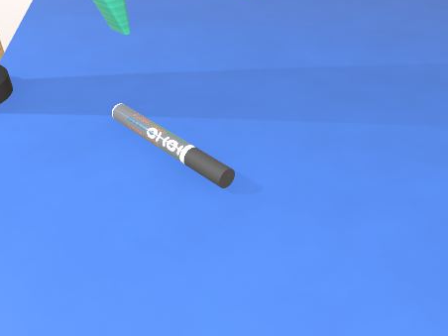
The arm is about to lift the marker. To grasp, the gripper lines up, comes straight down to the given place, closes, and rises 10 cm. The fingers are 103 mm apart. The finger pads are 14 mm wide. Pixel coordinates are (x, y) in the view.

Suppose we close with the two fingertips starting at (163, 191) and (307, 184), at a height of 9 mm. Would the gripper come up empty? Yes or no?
Yes
